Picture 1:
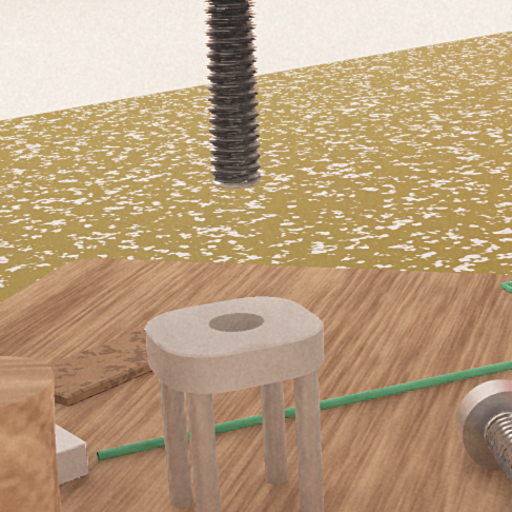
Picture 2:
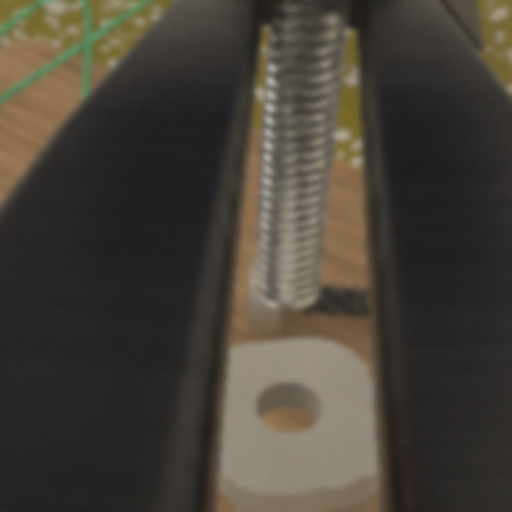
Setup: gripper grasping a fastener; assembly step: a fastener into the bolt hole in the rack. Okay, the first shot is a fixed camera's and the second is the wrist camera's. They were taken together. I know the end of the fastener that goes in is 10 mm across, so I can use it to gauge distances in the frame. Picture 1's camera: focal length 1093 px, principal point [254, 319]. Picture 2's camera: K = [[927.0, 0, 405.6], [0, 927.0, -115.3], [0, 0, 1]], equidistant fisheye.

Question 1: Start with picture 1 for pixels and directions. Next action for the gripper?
Move the fastener 1.7 mm left and 1.3 mm to the near side. Then push it straight in.

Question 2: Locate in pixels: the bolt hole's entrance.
[236, 322]

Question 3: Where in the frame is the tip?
[236, 183]

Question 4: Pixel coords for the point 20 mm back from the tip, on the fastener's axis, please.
[232, 78]

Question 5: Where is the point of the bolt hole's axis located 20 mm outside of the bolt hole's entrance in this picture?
[229, 225]

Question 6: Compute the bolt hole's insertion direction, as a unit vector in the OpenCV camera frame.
[0.06, 0.94, 0.33]

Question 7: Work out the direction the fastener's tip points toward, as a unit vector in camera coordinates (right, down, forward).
[0.03, 0.94, 0.35]

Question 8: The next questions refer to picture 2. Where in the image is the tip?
[286, 289]

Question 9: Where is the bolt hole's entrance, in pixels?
[288, 406]

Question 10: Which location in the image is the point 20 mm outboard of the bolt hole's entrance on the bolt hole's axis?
[291, 332]

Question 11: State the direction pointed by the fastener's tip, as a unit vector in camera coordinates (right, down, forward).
[-0.12, 0.94, 0.33]

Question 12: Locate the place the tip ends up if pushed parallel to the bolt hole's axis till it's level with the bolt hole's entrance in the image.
[283, 398]

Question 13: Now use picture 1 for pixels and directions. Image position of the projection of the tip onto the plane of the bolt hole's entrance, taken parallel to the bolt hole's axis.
[244, 319]

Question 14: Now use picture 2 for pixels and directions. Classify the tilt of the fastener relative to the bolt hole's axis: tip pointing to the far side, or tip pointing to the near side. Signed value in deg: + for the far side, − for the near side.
-1

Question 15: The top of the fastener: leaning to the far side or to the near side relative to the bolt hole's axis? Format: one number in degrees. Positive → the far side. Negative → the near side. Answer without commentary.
1
